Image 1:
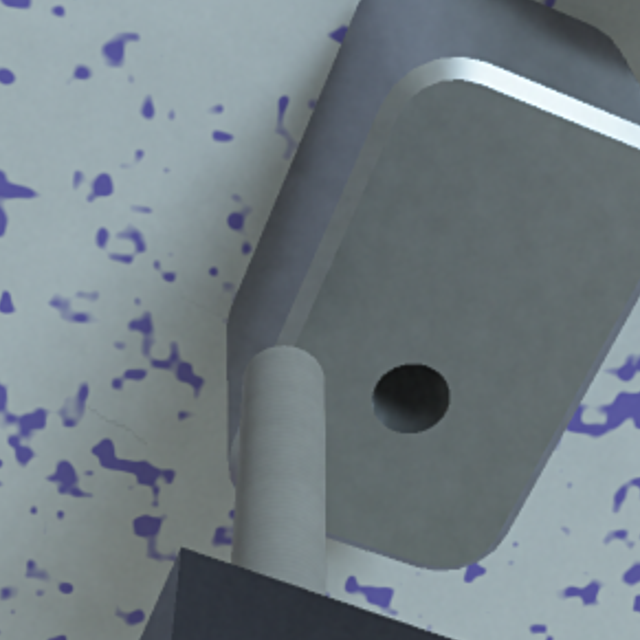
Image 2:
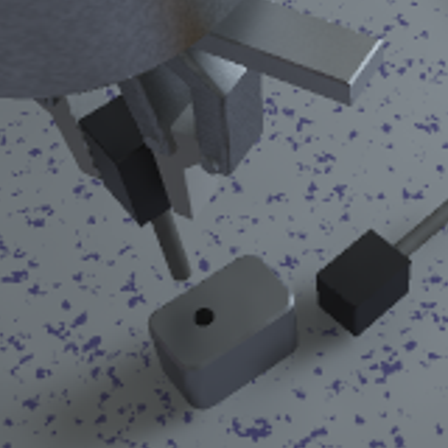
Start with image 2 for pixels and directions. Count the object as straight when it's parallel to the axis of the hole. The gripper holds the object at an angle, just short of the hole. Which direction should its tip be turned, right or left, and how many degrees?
Left, 3 degrees
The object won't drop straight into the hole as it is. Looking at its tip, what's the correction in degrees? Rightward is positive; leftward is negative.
-3°
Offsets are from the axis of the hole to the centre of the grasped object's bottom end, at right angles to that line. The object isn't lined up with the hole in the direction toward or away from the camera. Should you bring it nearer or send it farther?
Nearer
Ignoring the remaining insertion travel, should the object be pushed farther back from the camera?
No.
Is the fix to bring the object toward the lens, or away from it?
Toward the lens, 11.7 mm.
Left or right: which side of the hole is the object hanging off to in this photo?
left
